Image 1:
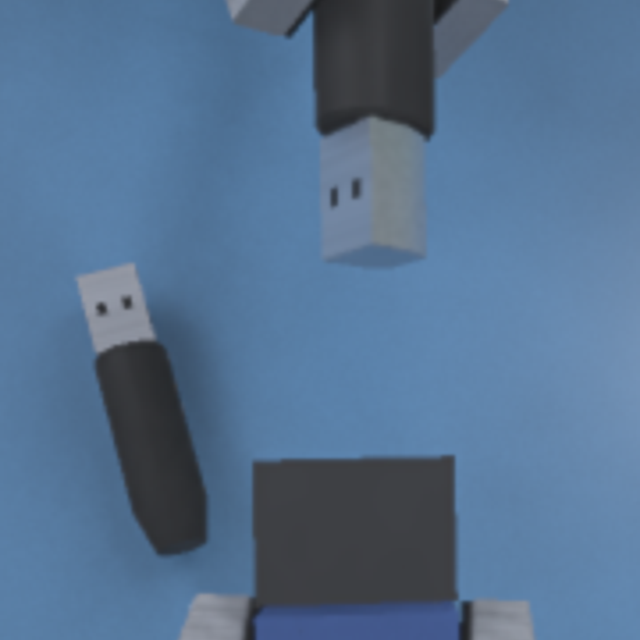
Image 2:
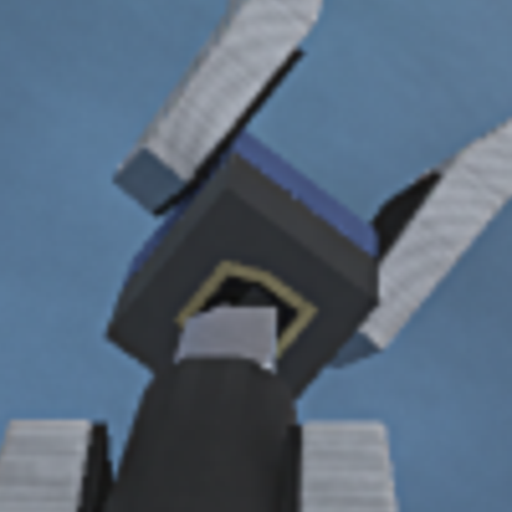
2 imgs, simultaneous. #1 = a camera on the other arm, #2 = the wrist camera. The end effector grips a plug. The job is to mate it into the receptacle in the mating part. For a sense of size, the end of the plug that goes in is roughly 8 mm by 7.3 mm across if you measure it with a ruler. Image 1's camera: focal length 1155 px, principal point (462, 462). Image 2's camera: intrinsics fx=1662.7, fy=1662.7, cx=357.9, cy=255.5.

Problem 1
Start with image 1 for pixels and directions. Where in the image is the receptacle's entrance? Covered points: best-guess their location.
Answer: (357, 459)
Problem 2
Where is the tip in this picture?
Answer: (377, 259)
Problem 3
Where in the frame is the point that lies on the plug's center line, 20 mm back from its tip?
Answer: (374, 51)
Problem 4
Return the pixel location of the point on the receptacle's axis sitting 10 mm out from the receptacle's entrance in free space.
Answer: (355, 356)
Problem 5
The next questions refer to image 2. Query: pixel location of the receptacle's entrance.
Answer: (241, 320)
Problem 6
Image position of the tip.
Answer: (232, 350)
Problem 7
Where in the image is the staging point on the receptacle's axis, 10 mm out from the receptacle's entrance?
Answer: (235, 360)
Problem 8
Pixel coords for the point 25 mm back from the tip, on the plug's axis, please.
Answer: (200, 497)
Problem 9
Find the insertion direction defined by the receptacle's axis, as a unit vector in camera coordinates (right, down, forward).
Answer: [-0.01, -0.31, 0.95]
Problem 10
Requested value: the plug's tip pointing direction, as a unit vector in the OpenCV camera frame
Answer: [0.02, -0.34, 0.94]
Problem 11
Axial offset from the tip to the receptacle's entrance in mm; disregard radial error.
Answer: 18.7 mm
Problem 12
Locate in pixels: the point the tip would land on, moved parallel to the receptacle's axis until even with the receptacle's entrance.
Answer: (244, 275)
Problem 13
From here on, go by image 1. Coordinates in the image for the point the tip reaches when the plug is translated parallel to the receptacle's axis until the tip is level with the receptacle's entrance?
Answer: (382, 458)
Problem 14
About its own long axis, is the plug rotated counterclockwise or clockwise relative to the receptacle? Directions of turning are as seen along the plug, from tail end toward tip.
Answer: counterclockwise
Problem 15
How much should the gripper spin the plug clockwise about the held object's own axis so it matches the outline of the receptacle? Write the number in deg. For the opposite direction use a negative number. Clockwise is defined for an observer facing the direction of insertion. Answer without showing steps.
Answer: 38.1
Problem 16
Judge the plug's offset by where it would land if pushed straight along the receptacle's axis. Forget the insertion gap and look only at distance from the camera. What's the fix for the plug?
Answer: Move it away from the camera.
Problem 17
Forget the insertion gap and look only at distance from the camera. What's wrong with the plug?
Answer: Too close to the camera.
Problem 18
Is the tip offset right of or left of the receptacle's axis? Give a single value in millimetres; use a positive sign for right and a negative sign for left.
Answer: 2.4
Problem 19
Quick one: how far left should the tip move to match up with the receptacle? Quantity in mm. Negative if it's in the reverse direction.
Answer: 2.4
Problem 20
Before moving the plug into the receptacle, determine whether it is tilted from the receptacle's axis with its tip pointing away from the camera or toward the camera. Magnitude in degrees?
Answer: toward, 2.3 degrees
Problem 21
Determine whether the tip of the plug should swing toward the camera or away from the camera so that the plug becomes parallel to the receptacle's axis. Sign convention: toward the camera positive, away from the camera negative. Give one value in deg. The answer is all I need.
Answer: -2.3
